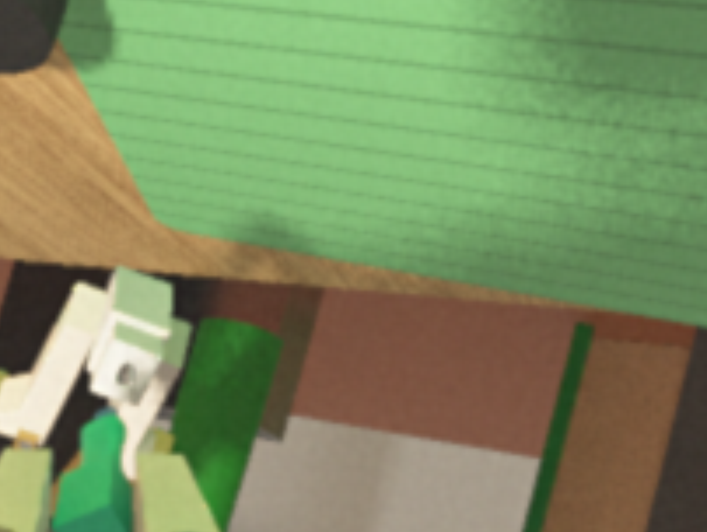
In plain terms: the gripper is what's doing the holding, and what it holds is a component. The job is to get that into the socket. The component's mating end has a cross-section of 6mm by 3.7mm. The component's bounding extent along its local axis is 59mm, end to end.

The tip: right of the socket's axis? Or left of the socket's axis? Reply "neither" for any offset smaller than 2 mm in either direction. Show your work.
Tip at (106,415), socket at (125,374)
Gap along the axis ≈ 23.9 mm
Pushed straight in, it lands at (112,368)
Its miss has a component of 14.1 px left
Scale that way ≈ 4.11 px/mm
Offset = 14.1 / 4.11 = 3.4 mm
=> Left
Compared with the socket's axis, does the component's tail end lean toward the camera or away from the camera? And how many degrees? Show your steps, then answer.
If it were straight, the component would be seen about 29° from end-on
It's seen about 21° from end-on
Its tail end leans 29 - 21 = 8° toward the camera, so its tip points away from the camera
=> 8° toward
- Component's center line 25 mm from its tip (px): (102,460)
